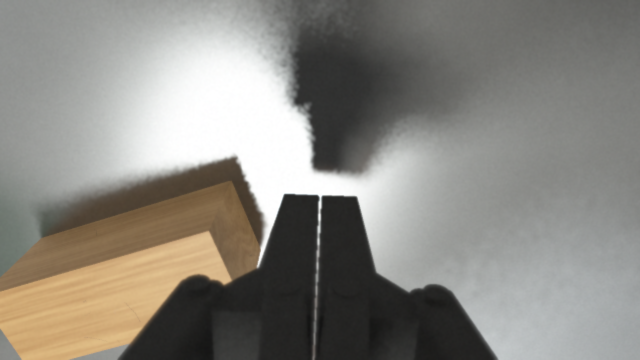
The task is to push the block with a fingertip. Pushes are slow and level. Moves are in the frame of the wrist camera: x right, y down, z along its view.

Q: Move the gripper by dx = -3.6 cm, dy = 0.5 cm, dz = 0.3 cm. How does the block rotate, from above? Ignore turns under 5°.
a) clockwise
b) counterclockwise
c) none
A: b

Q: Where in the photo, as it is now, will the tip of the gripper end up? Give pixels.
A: (180, 242)

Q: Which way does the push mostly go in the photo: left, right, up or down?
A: left
